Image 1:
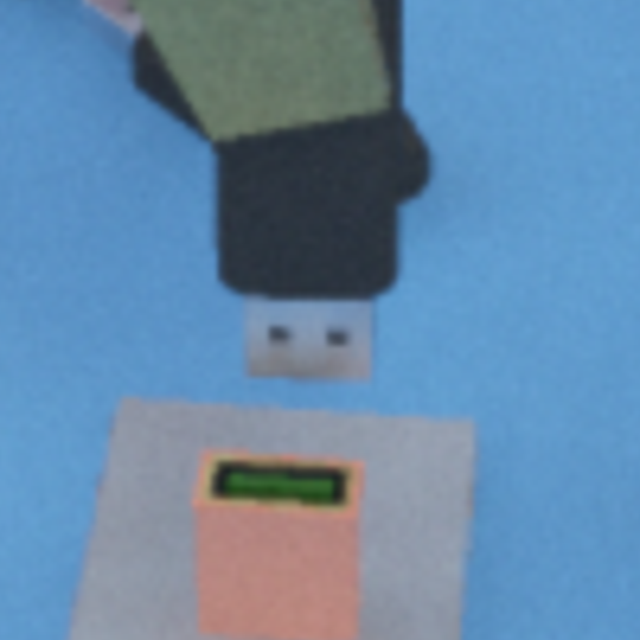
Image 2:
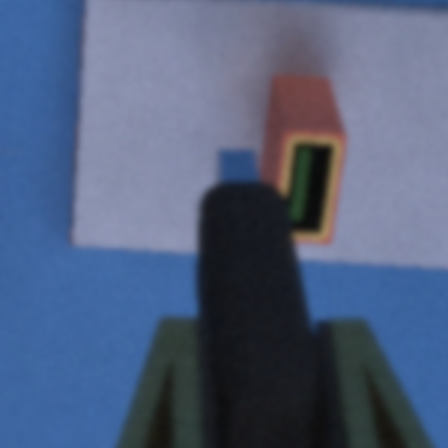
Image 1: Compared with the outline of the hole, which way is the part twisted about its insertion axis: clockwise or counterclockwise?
It's twisted counterclockwise.
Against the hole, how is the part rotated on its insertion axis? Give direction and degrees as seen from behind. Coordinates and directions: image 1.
Anticlockwise 3°
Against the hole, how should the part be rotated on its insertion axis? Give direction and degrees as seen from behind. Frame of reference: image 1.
Clockwise 3°
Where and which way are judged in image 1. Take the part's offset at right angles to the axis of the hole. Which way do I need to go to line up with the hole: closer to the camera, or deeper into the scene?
Closer to the camera.
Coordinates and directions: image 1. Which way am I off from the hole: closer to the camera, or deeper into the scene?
Deeper into the scene.
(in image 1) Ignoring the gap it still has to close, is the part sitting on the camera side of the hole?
No
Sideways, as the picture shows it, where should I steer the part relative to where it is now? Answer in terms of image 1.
Further left
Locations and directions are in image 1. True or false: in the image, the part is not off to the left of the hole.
True
